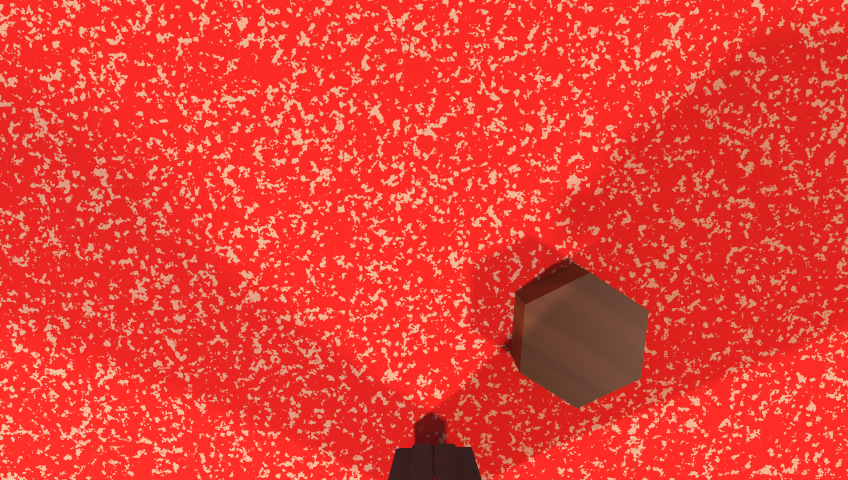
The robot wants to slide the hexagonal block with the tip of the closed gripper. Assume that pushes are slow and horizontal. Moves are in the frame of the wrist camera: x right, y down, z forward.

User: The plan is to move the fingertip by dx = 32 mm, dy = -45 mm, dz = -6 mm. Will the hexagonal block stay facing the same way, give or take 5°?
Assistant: No

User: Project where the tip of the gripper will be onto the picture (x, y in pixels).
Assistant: (543, 336)

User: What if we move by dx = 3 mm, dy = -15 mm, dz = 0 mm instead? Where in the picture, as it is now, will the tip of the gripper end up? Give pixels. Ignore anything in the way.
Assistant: (443, 430)

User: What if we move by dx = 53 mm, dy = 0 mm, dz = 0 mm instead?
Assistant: (607, 477)
